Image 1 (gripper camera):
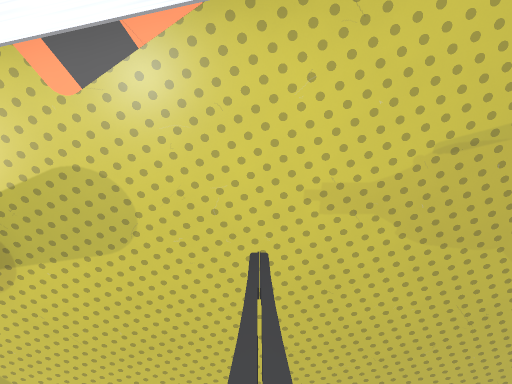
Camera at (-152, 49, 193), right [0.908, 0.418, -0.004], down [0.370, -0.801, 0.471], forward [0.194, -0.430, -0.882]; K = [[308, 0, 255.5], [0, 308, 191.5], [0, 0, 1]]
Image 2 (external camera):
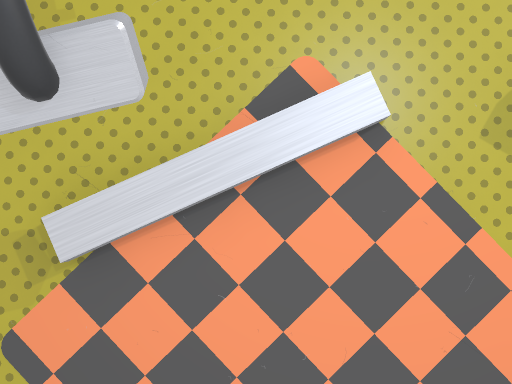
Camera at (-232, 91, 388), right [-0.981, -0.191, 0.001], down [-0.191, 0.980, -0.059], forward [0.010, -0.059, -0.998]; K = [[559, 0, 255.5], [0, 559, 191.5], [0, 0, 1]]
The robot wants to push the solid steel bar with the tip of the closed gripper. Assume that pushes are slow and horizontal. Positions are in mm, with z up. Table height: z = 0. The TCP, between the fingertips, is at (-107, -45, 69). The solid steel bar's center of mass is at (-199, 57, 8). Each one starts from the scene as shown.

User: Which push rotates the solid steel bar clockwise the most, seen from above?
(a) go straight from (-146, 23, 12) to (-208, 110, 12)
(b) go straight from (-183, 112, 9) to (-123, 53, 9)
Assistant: (b)

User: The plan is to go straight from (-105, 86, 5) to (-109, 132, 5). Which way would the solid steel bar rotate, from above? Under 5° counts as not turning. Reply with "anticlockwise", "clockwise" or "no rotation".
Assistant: anticlockwise

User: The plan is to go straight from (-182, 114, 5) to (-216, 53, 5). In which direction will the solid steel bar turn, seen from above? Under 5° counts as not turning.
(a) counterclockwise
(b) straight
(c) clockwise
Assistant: b

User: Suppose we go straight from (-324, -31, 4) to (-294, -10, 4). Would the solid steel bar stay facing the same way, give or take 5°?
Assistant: Yes

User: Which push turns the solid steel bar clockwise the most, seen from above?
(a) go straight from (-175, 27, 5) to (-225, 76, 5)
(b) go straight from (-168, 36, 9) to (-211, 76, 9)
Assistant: (a)
